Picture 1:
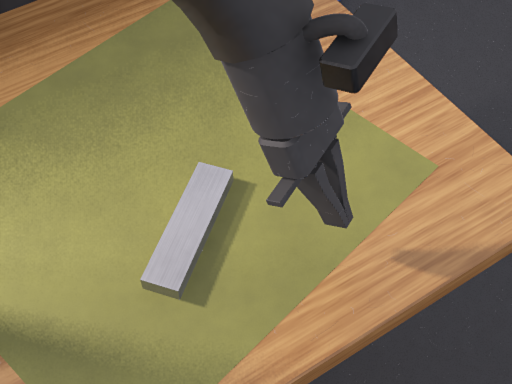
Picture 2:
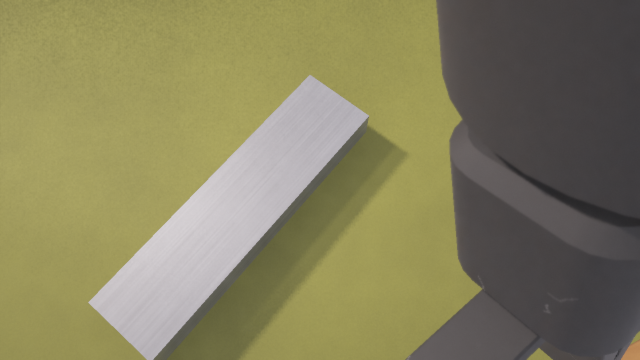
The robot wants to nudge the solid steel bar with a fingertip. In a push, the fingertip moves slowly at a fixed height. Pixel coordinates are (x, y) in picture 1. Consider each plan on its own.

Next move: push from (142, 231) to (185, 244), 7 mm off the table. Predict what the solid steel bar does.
It slides, and turns counterclockwise by about 25° (seen from above).

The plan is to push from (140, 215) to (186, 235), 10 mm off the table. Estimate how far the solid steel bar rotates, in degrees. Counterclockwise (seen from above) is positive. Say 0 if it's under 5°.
21

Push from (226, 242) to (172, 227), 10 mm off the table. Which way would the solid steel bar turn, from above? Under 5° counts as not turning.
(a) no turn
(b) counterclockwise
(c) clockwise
c

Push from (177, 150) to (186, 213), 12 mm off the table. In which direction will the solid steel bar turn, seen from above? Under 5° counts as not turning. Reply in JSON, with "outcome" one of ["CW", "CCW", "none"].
{"outcome": "CW"}

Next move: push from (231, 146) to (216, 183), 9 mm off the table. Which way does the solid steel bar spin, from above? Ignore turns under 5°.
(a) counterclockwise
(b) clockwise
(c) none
c

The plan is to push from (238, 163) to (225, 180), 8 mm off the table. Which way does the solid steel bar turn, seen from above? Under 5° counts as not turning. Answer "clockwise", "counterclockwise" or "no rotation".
no rotation
